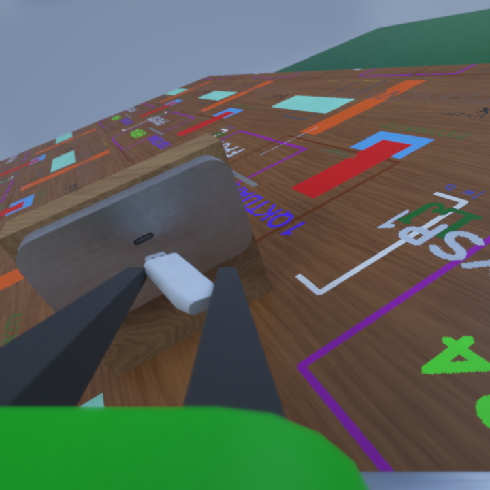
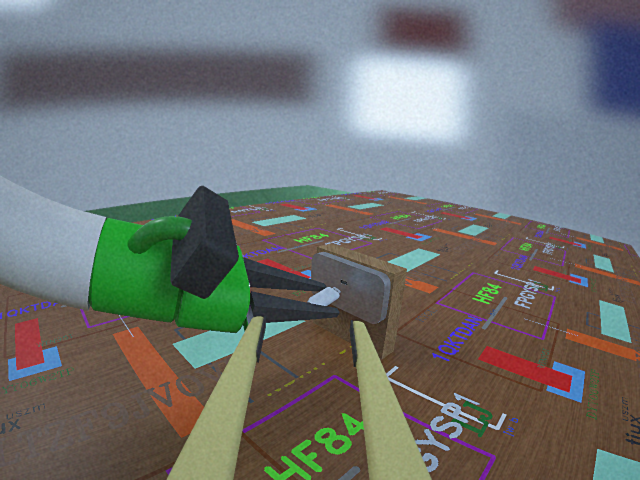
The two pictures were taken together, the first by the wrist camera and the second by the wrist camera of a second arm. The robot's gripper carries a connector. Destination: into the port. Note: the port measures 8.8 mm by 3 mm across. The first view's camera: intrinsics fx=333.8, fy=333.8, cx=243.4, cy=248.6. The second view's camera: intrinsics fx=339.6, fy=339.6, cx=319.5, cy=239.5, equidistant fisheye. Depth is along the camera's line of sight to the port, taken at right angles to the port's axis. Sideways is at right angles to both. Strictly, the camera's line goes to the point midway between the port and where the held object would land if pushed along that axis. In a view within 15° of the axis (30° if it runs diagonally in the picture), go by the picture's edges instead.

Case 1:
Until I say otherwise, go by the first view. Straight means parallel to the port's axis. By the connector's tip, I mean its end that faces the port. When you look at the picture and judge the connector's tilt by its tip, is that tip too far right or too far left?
The tip is too far left.
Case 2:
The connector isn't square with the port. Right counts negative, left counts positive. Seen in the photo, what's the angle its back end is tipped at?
-11.5°
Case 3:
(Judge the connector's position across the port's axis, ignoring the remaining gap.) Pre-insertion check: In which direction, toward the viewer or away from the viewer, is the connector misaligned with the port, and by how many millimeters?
Away from the viewer, 4.0 mm
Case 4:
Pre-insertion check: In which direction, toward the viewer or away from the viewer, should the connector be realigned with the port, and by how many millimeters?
Toward the viewer, 4.0 mm
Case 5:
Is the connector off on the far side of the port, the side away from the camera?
Yes
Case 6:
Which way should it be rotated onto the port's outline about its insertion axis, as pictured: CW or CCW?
CCW
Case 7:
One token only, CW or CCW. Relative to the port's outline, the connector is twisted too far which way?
CW
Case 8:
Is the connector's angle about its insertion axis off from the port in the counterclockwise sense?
No.
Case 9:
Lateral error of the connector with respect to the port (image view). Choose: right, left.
Right
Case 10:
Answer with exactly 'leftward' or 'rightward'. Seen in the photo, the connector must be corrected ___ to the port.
leftward
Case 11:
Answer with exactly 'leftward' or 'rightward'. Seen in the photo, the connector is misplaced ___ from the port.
rightward
